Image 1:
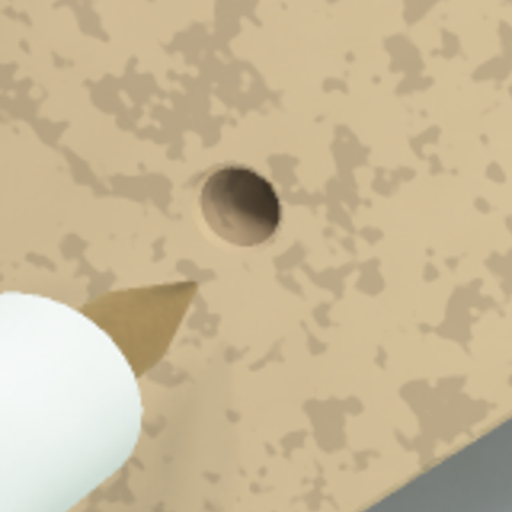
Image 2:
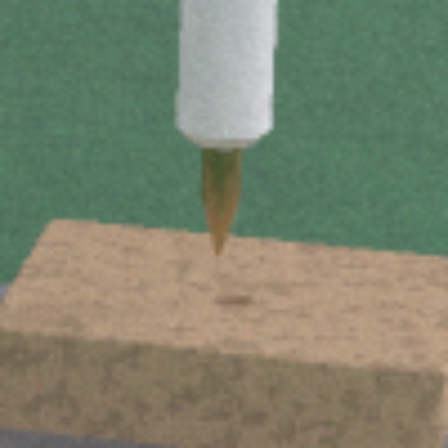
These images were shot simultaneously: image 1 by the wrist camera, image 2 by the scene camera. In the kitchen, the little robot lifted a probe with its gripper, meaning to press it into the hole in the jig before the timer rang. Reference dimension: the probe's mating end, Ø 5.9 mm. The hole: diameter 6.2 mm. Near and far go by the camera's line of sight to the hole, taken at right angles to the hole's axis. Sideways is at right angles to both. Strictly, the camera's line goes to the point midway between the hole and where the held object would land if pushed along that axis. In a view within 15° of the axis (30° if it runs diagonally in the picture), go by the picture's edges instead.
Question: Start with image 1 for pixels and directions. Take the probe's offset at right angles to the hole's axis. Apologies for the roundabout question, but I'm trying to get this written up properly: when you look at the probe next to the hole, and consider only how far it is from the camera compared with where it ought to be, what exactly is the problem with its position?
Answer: It's too far from the camera

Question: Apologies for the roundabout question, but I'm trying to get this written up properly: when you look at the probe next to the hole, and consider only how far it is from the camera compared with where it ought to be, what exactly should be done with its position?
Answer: Move it closer to the camera

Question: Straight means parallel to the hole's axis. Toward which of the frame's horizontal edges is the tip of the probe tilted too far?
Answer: Toward the top edge

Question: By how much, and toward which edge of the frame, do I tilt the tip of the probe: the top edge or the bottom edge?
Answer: 3.7° toward the bottom edge

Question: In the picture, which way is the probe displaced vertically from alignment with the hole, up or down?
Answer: Down

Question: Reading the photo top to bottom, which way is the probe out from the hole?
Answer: Toward the bottom

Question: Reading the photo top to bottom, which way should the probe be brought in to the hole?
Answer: Toward the top
